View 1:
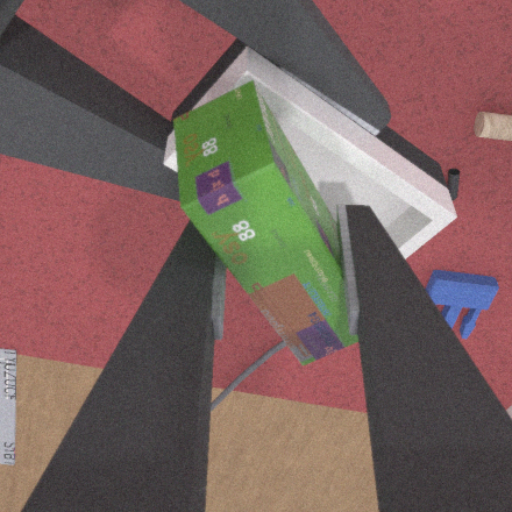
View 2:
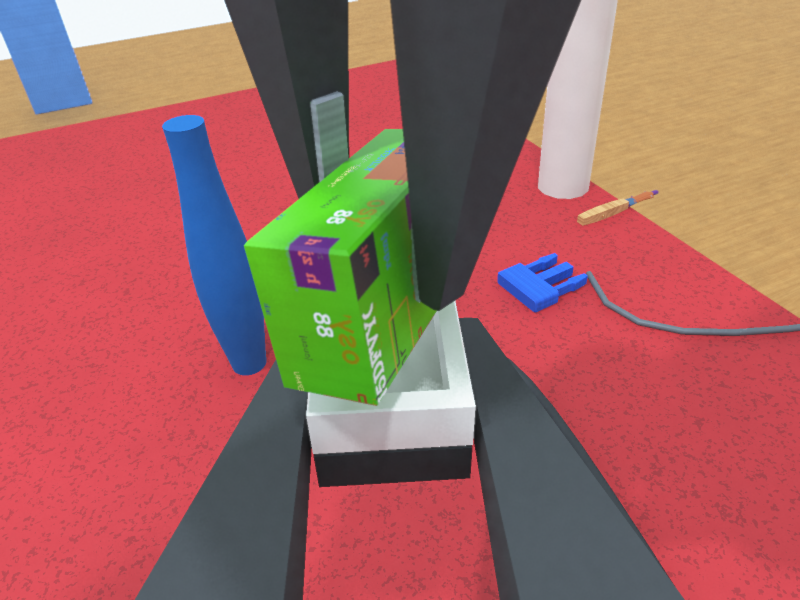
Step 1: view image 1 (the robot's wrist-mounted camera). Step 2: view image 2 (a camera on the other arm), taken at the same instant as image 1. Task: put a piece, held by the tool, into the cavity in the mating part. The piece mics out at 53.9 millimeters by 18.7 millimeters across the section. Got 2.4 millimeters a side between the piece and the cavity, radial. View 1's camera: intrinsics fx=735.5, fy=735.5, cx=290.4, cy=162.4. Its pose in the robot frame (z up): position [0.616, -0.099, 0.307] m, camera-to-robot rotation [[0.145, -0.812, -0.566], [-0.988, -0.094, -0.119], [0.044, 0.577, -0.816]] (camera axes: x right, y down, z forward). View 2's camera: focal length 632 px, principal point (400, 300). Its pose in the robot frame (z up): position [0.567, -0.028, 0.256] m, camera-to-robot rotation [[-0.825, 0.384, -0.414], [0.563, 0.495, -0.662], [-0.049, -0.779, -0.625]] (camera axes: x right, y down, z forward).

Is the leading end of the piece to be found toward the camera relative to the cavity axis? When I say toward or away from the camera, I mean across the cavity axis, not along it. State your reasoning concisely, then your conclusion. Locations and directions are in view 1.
View 1: leading end at (268, 185), cavity at (315, 192)
View 2: leading end at (390, 314), cavity at (385, 299)
Let g be the gap along the axis, d the offset away from view 1's camera, and s the offset to the right in view 1
s ≈ -11.1 mm
In view 1 it looks -2.7 mm out along the axis: 0.63 g + 0.78 d + 0.04 s = -2.7
In view 2 it looks 1.0 mm across the axis (right is positive): 0.74 d - 0.67 s = 1.0
Solving: g = 7.2 mm, d = -8.7 mm
So: yes
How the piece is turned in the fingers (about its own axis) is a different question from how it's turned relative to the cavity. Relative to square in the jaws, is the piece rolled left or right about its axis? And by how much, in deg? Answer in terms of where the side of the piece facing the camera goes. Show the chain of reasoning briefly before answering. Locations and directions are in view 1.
Across its leading end, its midline runs from (234, 201) to (302, 168)
Square in the fingers, that would run from (230, 189) to (305, 180)
So it's rolled about 24° left
So: left, 24 deg
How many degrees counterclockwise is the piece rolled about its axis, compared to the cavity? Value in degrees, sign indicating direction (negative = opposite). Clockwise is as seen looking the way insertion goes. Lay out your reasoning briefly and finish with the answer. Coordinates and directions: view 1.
Across its leading end, its midline runs from (234, 201) to (302, 168)
Matched to the cavity, that would run from (245, 210) to (292, 159)
So it's rolled about 25° clockwise
So: -25
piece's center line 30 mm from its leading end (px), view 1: (290, 277)
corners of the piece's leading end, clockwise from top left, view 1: (177, 118), (251, 81), (344, 240), (282, 269)
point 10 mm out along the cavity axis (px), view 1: (317, 219)
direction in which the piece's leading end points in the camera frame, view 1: [-0.17, -0.59, 0.79]
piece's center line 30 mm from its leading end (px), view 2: (369, 178)
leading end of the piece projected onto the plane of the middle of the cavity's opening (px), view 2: (392, 339)
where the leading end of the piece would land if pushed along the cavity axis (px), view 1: (268, 166)
